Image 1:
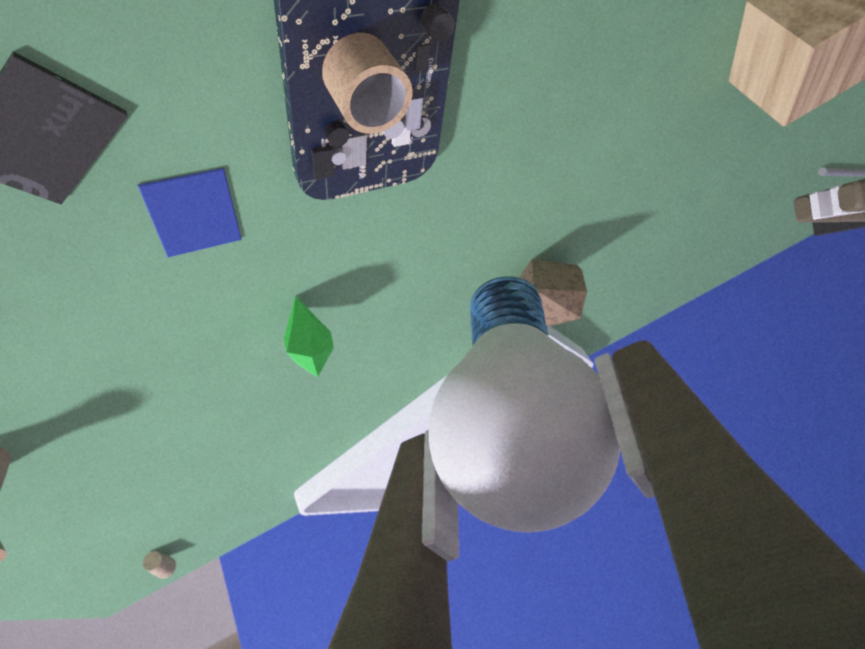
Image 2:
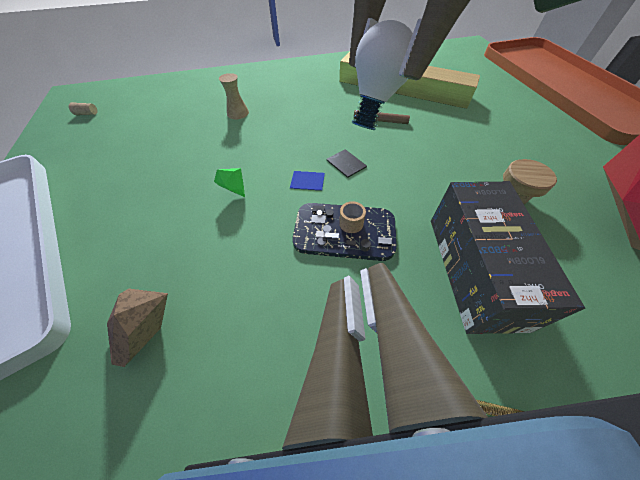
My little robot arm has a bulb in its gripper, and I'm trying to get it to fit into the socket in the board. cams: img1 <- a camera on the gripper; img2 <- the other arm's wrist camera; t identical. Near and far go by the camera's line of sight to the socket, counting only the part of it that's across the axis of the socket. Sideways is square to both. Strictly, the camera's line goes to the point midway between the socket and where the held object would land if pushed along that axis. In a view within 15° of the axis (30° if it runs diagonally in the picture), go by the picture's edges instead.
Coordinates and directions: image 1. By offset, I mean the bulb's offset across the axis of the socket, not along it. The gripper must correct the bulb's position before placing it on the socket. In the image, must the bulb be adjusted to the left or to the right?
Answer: To the right
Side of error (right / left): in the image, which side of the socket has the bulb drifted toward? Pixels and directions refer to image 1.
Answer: Left
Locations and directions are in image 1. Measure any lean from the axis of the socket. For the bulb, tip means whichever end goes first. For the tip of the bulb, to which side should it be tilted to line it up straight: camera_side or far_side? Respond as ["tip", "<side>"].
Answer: ["tip", "camera_side"]
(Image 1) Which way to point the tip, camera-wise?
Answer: Toward the camera.
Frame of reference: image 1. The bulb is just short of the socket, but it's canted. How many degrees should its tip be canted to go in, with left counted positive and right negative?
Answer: +16°
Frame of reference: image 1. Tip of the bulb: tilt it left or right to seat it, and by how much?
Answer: Left by 16°
